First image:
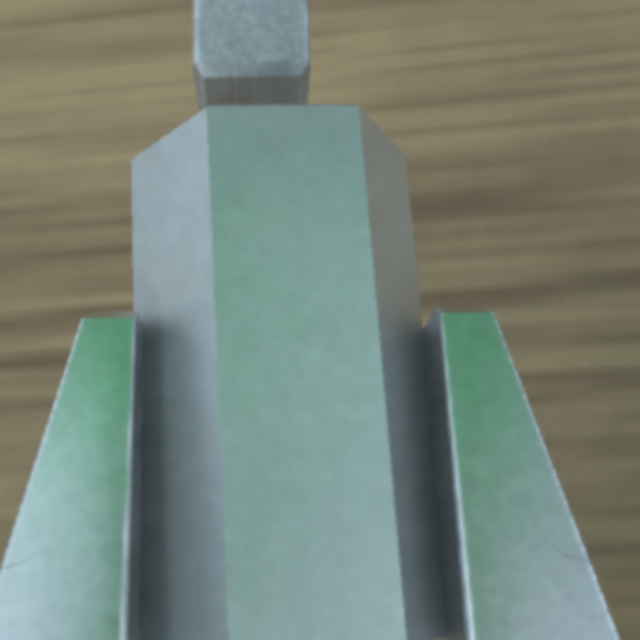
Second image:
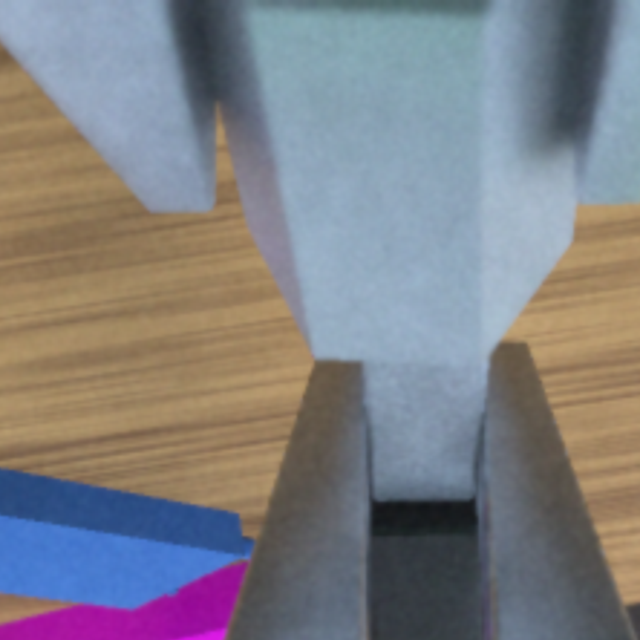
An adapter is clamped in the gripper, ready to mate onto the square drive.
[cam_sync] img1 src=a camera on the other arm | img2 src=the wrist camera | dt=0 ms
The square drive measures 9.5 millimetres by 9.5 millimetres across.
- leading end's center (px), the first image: [269, 154]
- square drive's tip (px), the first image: [252, 97]
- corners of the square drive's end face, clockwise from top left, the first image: [202, 76], [301, 75], [298, 116], [206, 118]
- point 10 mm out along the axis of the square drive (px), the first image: [254, 210]
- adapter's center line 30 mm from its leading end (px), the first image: [292, 544]
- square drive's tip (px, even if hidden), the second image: [426, 251]
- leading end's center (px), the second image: [408, 235]
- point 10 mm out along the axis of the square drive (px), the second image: [427, 174]
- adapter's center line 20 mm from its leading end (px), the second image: [396, 54]
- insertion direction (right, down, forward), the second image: [0.02, 0.26, 0.97]
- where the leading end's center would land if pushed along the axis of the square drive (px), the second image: [408, 279]
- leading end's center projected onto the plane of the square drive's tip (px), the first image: [268, 85]

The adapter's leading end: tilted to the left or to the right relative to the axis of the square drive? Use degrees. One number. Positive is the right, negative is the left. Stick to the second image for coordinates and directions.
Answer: 2

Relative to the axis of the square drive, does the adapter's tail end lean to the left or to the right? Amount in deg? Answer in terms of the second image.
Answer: left, 2 degrees

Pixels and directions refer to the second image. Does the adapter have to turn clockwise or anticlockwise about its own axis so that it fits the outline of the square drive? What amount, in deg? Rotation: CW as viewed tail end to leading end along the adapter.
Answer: clockwise, 25 degrees

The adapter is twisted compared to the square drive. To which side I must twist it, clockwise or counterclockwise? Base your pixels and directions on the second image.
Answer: Clockwise

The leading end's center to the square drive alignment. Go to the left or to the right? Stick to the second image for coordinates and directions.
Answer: right

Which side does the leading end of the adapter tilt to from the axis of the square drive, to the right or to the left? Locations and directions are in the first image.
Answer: left
